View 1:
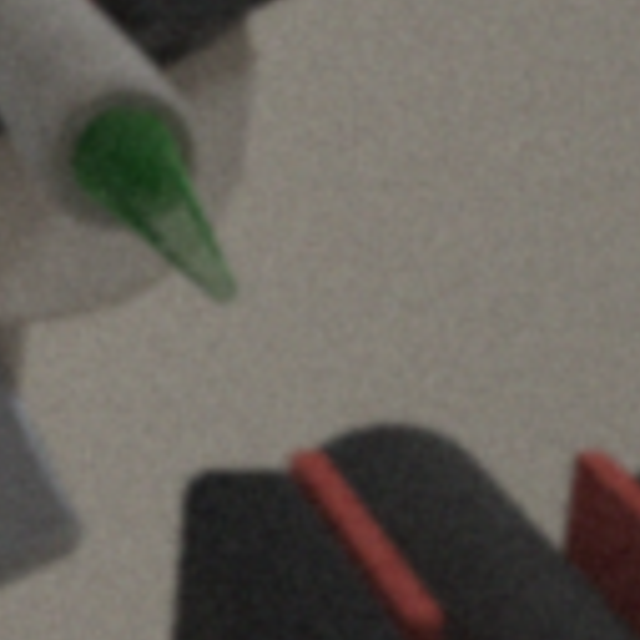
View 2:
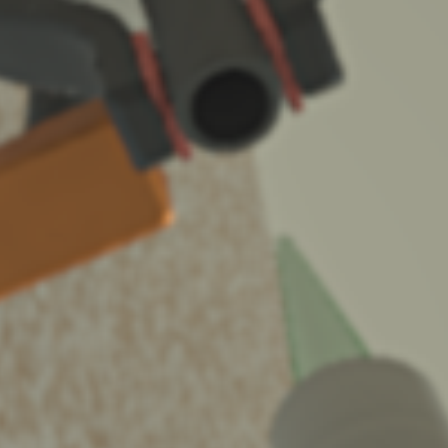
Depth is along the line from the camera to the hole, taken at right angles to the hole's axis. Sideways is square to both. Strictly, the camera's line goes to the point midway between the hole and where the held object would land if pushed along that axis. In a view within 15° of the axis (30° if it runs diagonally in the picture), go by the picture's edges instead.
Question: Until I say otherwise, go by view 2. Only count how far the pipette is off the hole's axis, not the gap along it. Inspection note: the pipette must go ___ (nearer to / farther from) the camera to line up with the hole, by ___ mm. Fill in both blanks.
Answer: Nearer to, 1.5 mm

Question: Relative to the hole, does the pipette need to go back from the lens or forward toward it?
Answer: Forward toward the lens, 1.5 mm.
